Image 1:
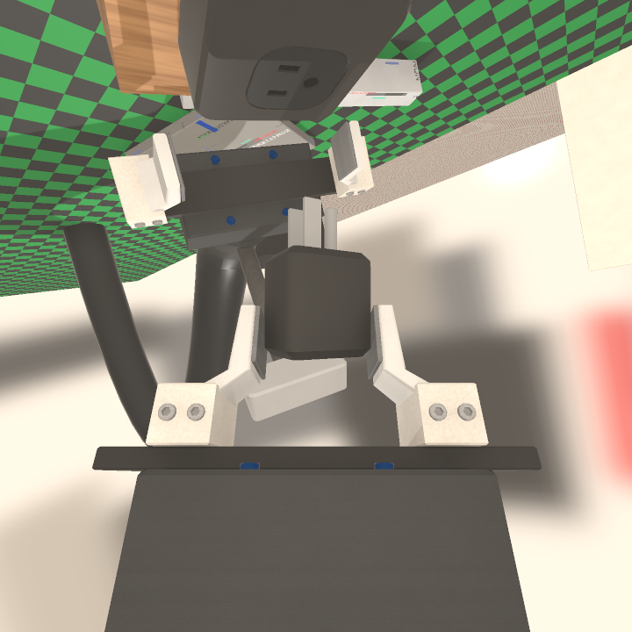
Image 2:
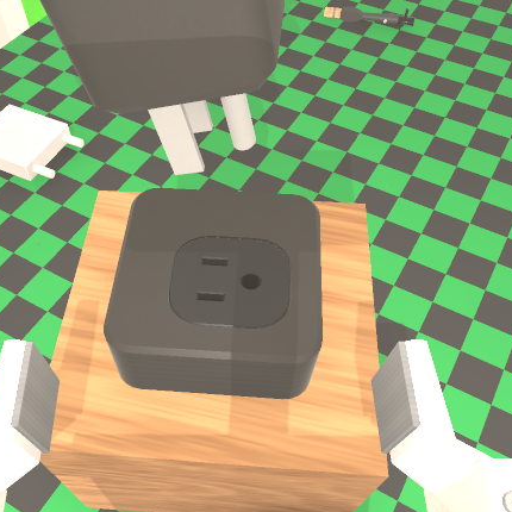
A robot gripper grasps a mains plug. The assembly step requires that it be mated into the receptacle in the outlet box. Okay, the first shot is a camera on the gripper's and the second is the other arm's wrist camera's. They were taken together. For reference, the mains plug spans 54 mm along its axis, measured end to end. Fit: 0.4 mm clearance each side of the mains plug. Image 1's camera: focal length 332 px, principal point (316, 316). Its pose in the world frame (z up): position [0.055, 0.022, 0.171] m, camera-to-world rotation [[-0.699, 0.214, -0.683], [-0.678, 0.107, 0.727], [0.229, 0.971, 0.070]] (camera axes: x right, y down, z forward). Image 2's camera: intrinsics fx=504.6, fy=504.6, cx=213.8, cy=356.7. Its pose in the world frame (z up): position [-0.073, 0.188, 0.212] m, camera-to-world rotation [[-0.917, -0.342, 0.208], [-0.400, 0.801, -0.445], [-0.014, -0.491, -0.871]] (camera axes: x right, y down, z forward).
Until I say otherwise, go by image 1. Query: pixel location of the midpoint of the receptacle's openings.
(296, 82)
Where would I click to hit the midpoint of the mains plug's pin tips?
(316, 206)
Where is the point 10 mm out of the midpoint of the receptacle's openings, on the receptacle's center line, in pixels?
(302, 111)
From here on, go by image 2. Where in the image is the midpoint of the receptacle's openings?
(230, 279)
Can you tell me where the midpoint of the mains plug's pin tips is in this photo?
(218, 147)
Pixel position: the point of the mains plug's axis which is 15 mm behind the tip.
(197, 80)
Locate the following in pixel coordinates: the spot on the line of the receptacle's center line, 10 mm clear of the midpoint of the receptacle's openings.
(230, 256)
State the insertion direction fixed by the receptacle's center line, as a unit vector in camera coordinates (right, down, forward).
[0.01, 0.49, 0.87]
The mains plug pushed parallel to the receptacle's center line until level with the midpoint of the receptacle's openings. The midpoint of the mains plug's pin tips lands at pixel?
(219, 279)
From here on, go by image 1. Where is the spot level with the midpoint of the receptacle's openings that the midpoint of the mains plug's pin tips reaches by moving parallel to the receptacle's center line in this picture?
(288, 82)
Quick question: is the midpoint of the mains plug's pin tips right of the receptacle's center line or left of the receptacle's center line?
Left
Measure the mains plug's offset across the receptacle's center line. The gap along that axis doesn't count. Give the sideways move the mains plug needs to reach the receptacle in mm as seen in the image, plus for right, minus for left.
+2.9 mm
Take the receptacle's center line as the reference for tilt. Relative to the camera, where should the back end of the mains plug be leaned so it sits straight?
Away from the camera
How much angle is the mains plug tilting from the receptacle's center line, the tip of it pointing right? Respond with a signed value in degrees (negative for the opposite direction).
+13
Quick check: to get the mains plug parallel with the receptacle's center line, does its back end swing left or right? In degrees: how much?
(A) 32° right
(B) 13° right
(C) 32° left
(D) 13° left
B
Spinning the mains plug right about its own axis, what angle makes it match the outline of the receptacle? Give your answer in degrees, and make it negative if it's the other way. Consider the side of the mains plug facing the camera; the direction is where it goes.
-3
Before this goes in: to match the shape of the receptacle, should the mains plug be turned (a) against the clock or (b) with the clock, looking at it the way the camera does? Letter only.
a
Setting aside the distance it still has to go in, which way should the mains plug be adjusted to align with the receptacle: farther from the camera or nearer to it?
Farther
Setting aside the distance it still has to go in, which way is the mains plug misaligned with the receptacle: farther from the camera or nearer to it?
Nearer
